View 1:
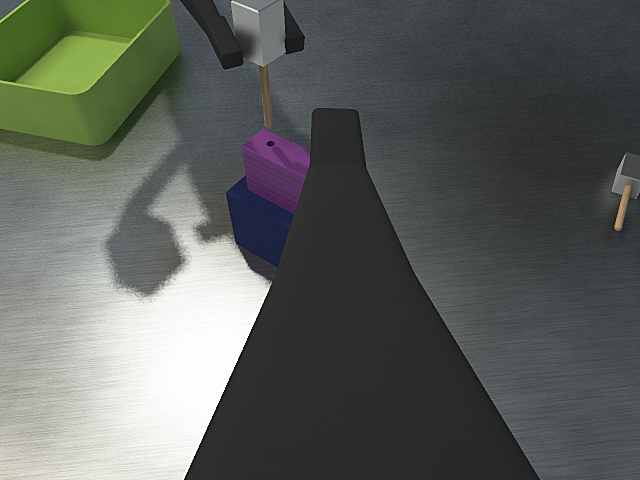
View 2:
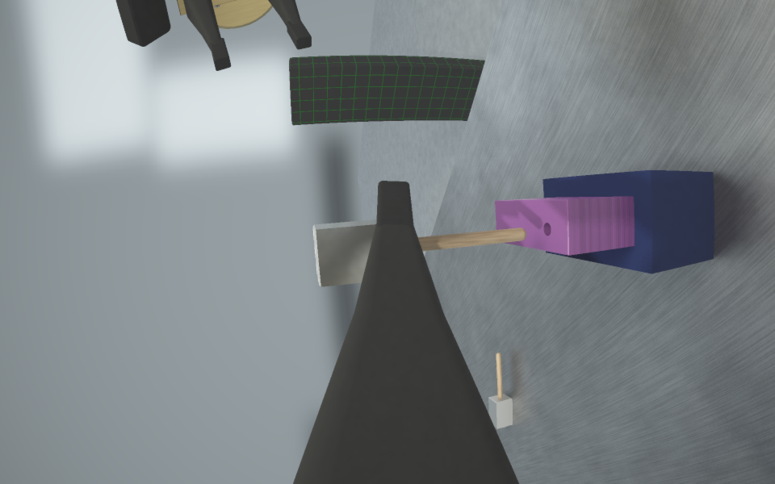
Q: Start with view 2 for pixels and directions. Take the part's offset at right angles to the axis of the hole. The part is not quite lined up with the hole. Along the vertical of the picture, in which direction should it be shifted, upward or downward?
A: Upward
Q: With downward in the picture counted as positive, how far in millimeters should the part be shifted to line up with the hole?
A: -1 mm
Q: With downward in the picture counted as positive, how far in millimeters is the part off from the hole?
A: +1 mm
